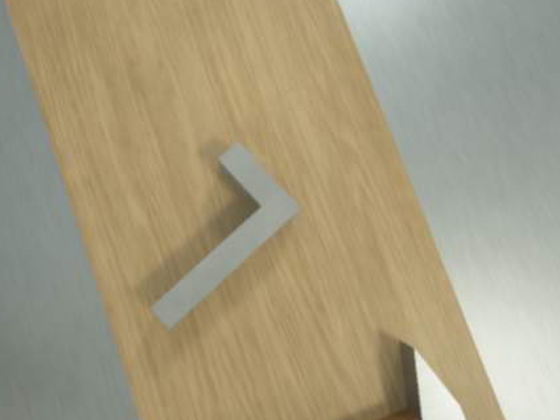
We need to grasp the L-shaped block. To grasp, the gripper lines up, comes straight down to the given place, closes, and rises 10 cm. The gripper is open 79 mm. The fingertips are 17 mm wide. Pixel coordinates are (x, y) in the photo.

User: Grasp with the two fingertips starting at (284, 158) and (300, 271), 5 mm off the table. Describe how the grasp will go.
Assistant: It slips out as the fingers close.
